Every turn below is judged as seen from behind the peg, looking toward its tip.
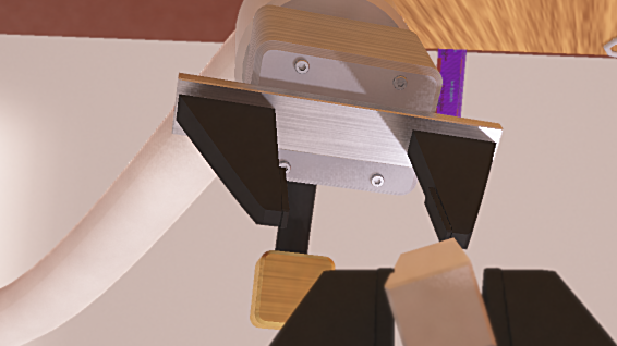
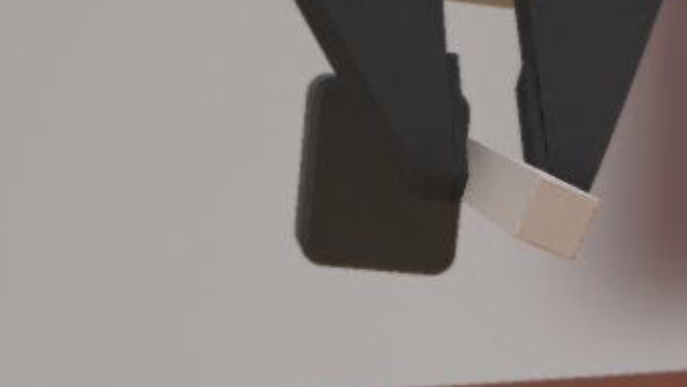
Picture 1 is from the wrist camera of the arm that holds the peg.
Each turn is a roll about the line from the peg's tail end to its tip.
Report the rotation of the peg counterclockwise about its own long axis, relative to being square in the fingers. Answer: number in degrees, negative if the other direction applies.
17.0
